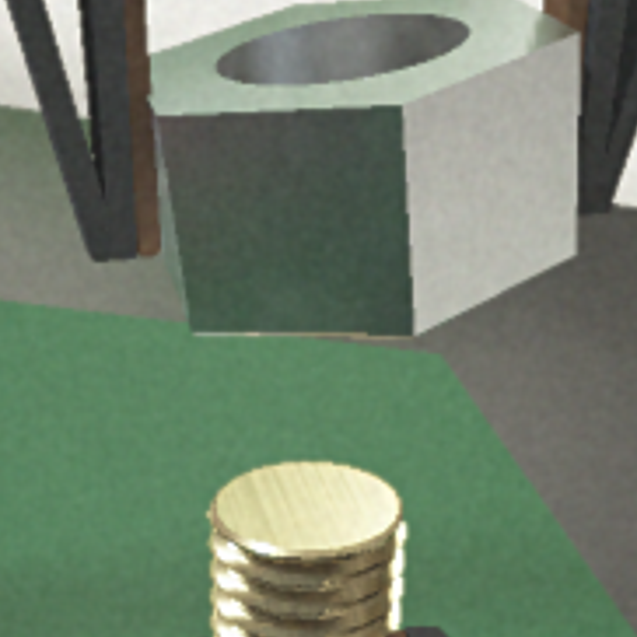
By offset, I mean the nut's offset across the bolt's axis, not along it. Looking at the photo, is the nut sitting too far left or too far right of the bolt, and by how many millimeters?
Too far right, 4 mm

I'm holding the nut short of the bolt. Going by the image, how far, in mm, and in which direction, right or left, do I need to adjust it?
4 mm, left

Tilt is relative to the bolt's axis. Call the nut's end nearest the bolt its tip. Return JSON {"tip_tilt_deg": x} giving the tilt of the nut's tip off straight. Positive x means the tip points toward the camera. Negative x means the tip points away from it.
{"tip_tilt_deg": -2}

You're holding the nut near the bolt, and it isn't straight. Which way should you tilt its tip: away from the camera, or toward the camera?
toward

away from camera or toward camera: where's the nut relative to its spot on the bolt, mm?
toward camera, 3 mm

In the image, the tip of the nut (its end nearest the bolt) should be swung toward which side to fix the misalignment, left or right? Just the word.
left
